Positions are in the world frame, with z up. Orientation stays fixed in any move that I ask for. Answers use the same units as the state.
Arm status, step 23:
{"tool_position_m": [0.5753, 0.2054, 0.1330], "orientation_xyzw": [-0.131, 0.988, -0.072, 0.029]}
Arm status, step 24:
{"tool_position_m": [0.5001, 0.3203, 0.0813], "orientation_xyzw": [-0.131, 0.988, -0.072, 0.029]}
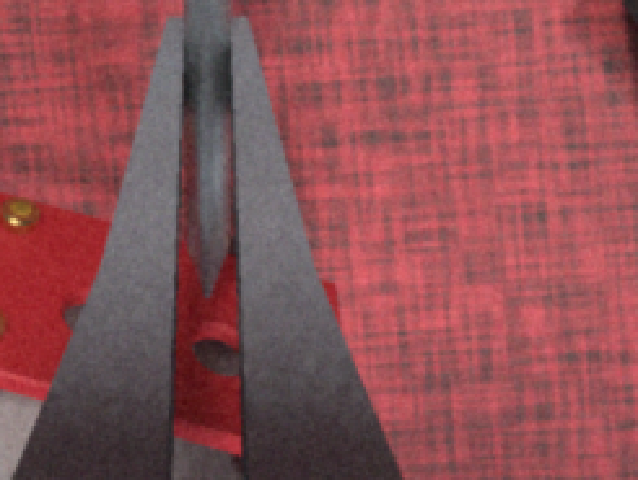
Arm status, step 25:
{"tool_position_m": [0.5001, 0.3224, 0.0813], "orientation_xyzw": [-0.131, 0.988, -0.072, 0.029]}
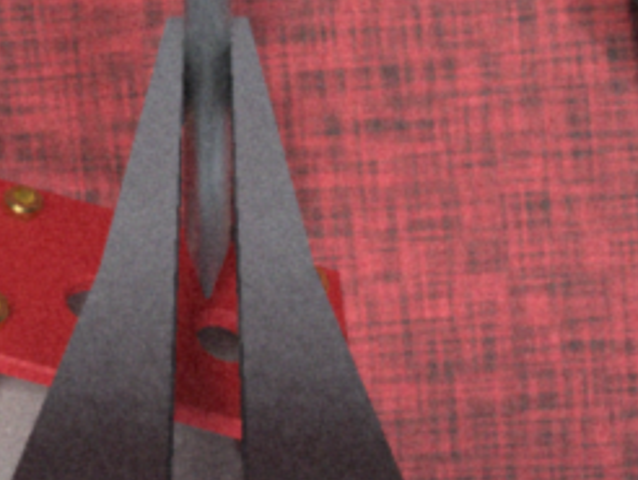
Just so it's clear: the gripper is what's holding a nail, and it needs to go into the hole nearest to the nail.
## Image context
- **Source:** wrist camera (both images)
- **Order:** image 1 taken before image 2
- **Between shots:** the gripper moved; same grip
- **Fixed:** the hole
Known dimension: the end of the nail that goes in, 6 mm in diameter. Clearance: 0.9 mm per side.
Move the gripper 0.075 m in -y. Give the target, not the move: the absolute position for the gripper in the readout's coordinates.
[0.5001, 0.2474, 0.0813]
